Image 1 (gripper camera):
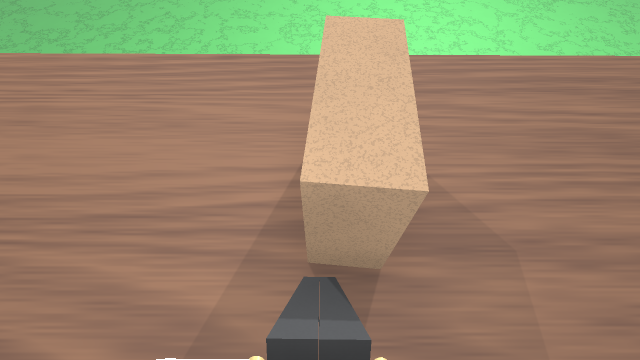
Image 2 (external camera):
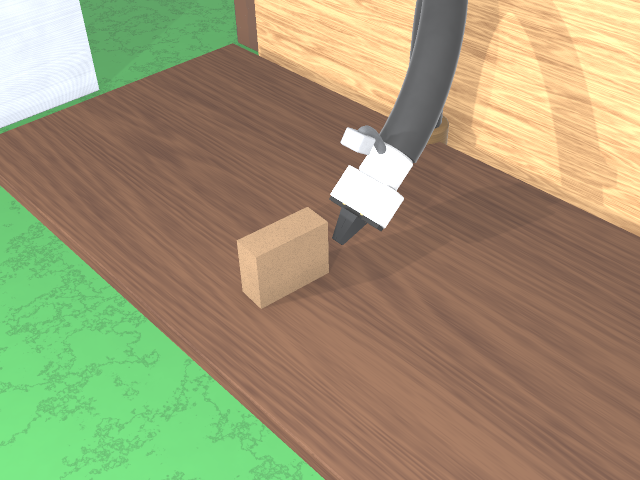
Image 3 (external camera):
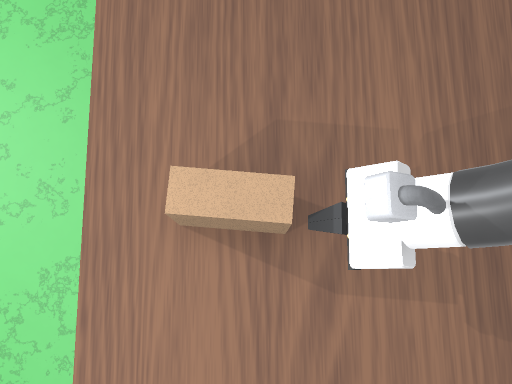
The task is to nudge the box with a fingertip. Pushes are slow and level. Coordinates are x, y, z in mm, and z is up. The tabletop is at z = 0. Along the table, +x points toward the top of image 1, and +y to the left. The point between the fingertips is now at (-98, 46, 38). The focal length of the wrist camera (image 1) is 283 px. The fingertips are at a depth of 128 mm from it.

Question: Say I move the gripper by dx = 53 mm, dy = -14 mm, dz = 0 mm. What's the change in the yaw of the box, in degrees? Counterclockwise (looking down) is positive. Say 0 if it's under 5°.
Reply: 0

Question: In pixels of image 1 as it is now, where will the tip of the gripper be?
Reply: (344, 189)

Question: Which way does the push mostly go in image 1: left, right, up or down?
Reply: up

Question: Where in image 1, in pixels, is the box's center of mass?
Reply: (354, 145)

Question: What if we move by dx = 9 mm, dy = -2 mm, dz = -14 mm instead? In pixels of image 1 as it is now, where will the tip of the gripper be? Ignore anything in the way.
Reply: (323, 275)

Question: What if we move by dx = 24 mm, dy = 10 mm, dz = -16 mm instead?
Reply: (301, 248)
